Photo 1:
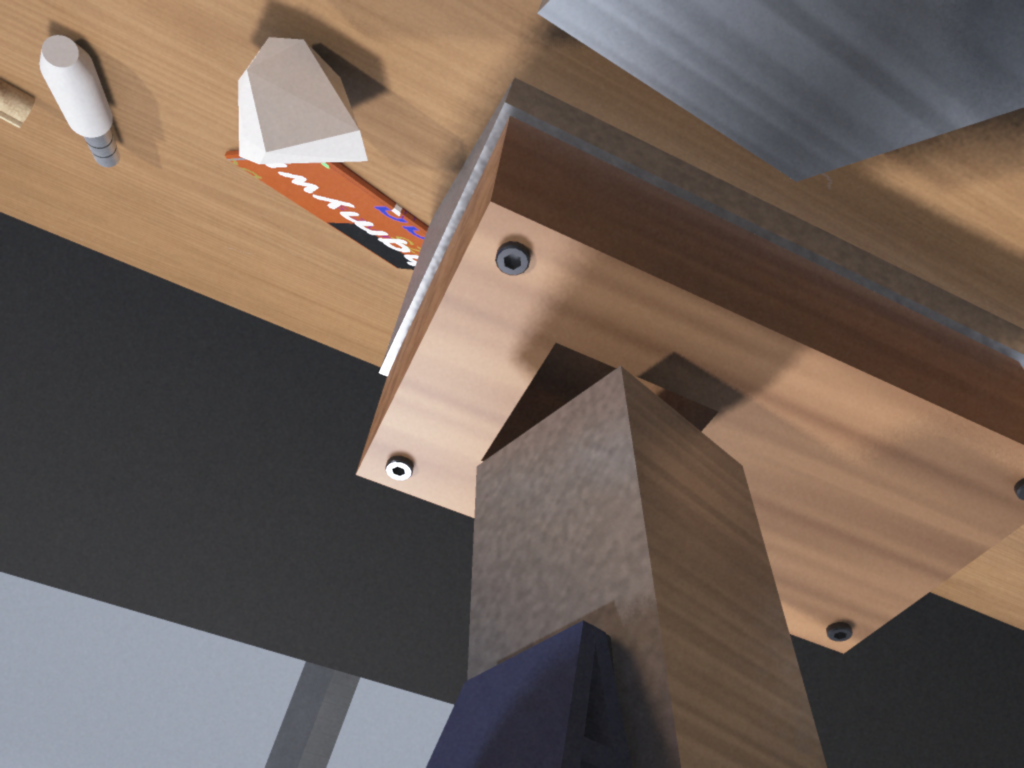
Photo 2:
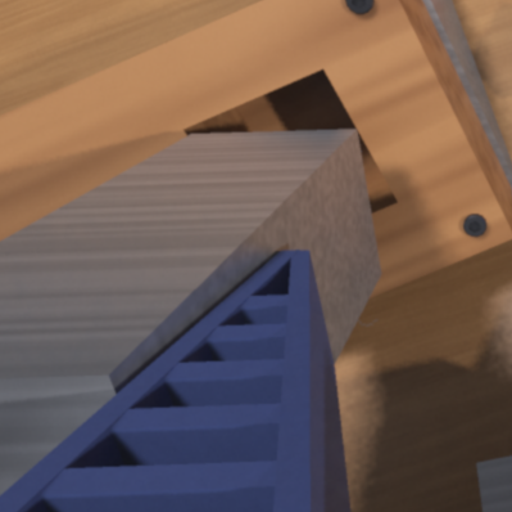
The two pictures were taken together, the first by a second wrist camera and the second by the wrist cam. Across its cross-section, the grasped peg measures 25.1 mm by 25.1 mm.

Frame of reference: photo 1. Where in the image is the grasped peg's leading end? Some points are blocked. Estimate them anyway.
[609, 466]
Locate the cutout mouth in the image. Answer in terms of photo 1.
[594, 437]
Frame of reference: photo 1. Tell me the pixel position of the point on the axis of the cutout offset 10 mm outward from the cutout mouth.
[594, 487]
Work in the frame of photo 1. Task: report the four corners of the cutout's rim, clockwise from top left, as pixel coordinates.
[555, 342], [718, 411], [627, 516], [480, 460]
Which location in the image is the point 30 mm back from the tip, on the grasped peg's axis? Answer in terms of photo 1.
[634, 676]
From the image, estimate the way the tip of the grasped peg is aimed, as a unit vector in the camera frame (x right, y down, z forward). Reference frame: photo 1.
[0.00, -0.67, 0.74]
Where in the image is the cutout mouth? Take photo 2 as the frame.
[294, 167]
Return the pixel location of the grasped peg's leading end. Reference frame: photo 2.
[291, 207]
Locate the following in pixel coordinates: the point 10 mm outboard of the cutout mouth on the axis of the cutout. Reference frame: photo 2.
[276, 186]
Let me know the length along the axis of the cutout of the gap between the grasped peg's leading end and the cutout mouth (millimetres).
9.3 mm
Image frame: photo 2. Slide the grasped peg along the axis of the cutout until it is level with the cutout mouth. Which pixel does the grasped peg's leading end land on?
[306, 188]
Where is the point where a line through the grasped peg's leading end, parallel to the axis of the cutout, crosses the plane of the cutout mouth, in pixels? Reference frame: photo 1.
[609, 419]
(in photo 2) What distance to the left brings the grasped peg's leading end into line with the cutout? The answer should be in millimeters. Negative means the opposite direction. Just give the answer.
1.4
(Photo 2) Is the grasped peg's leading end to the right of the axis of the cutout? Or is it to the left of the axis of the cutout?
Right
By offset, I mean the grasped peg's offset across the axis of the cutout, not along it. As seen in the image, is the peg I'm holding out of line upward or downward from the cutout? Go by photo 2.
downward
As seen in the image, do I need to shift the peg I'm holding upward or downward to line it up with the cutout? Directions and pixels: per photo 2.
upward
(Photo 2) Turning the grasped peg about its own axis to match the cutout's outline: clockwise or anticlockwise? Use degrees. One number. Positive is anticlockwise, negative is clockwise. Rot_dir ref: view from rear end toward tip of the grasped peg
20.2
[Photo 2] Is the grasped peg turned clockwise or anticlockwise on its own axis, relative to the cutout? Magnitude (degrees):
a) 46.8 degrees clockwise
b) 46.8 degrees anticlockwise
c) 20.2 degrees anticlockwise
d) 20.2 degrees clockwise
d
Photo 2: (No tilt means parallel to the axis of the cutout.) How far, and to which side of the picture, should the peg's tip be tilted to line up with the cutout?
5.1° to the left
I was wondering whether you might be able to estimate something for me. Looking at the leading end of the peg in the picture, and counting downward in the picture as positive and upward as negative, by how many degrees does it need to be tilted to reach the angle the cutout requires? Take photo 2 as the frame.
+1.8°
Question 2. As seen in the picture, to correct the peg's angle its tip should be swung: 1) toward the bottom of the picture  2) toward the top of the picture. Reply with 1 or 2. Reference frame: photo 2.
1
